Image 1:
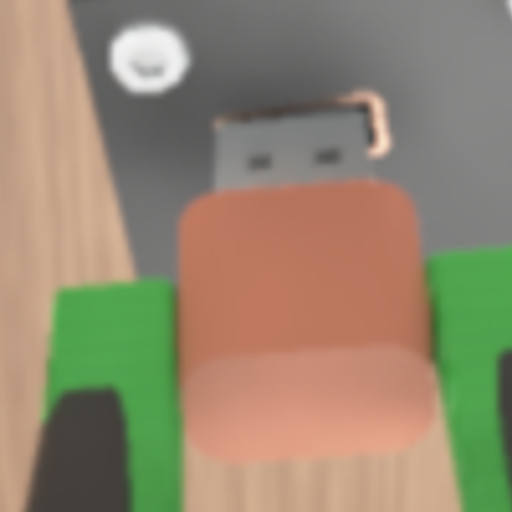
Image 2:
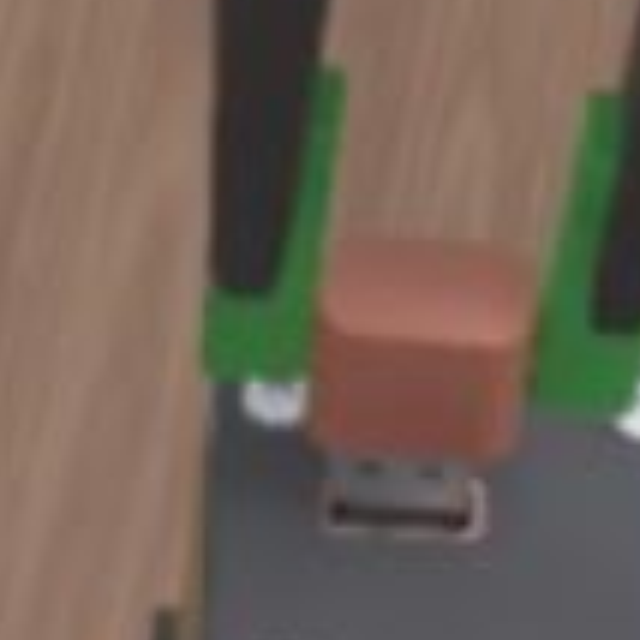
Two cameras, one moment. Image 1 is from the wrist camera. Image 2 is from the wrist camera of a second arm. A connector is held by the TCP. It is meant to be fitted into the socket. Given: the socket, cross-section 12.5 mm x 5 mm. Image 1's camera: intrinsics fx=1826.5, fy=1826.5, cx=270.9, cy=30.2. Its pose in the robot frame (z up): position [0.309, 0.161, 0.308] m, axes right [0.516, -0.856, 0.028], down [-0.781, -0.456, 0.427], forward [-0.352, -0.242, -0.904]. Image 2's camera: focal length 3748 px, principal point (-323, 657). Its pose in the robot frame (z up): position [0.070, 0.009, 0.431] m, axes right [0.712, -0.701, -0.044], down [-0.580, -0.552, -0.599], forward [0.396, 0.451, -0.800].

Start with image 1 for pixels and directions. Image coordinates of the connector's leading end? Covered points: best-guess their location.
(292, 138)

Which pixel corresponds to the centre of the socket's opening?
(301, 135)

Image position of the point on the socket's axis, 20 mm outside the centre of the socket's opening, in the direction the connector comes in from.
(317, 288)

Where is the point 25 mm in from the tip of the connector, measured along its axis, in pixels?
(305, 355)

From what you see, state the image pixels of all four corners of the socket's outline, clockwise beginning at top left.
(221, 122), (372, 98), (380, 148), (231, 171)

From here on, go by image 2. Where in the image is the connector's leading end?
(396, 483)

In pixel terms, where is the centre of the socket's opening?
(401, 505)

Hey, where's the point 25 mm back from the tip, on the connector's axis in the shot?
(423, 322)

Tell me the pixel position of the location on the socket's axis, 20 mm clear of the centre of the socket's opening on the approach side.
(429, 370)

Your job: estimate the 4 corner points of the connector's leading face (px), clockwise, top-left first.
(328, 455), (468, 468), (465, 512), (324, 499)

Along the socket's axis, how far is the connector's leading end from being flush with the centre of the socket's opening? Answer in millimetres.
1.9 mm

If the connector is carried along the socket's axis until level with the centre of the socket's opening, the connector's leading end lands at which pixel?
(393, 495)

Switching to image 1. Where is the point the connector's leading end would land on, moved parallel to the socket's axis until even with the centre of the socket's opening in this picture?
(291, 126)

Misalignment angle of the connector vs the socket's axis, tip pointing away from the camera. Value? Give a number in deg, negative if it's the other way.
-3

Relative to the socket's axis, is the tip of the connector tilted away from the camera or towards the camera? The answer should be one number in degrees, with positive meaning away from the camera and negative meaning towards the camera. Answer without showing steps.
-3

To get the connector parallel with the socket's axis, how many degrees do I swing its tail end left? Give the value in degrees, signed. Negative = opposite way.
-1

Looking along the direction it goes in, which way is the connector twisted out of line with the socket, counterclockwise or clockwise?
It's twisted 5° clockwise out of line.

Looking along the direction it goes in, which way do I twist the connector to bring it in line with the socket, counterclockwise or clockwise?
Twist it 5° counterclockwise.

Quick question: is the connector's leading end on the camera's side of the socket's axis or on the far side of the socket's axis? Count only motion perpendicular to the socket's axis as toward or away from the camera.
Camera's side

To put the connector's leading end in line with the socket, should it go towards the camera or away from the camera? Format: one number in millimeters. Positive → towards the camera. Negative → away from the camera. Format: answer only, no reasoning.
-1.0

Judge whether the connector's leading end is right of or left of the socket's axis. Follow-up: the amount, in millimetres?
Left, 0.7 mm

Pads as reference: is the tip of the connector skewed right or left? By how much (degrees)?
Right, 1°

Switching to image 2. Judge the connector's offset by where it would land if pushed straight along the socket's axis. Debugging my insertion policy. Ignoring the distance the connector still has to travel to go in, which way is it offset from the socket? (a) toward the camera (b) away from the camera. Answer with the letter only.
b

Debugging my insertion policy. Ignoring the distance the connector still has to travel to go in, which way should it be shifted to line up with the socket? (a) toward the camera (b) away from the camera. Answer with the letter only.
a
